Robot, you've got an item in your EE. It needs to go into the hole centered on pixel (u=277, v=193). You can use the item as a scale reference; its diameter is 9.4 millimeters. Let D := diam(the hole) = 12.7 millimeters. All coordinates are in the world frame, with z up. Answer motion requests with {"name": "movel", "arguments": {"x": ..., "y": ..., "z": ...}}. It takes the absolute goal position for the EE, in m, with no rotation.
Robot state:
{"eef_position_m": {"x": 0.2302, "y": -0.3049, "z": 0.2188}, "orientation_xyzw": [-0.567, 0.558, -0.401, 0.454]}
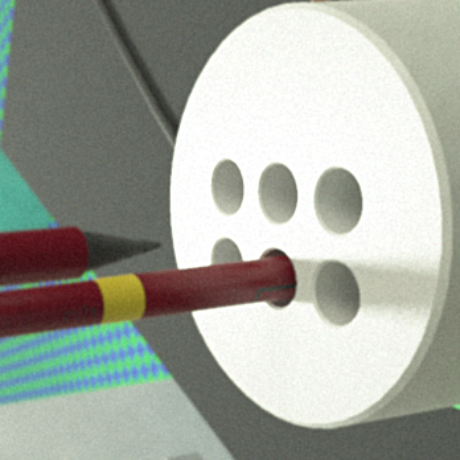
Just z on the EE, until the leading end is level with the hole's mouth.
{"name": "movel", "arguments": {"x": 0.2302, "y": -0.3049, "z": 0.1815}}
